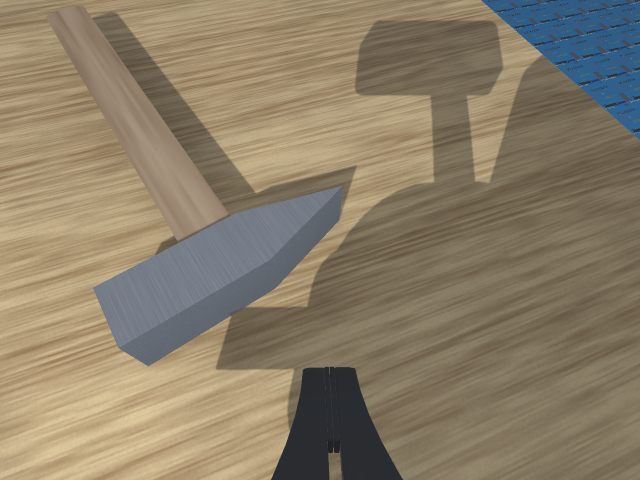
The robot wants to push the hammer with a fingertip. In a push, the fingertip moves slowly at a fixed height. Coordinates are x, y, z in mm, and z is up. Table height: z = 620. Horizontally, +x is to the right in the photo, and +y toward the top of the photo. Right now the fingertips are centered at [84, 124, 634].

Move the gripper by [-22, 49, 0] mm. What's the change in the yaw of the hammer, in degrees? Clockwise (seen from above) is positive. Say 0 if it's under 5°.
-21

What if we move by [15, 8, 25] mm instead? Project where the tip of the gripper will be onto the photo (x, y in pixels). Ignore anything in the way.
[396, 312]

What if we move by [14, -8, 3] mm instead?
[382, 402]

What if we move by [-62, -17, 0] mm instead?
[85, 442]

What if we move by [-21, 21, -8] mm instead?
[262, 309]

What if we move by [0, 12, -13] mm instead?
[326, 342]
